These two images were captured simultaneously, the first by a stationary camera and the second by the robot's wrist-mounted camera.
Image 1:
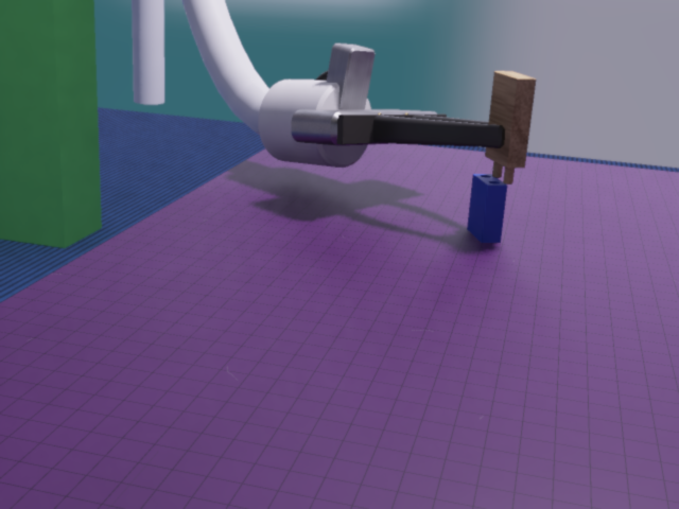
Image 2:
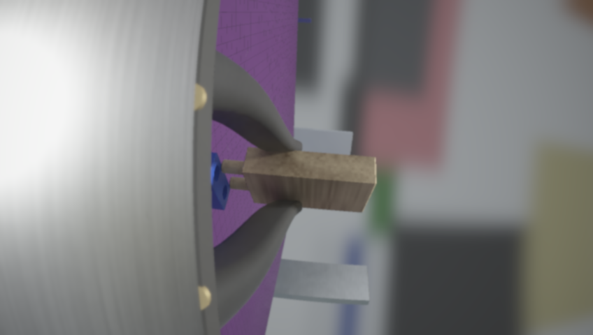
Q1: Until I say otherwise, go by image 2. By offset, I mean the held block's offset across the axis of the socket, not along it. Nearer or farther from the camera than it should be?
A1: farther

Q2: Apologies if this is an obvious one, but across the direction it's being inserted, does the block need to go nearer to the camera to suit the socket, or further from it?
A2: nearer

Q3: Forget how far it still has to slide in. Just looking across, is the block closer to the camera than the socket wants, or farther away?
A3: farther away

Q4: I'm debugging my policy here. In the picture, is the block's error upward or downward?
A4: Upward

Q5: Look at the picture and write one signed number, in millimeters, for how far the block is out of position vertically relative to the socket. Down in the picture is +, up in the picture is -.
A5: -4.9 mm

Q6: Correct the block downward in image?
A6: Yes
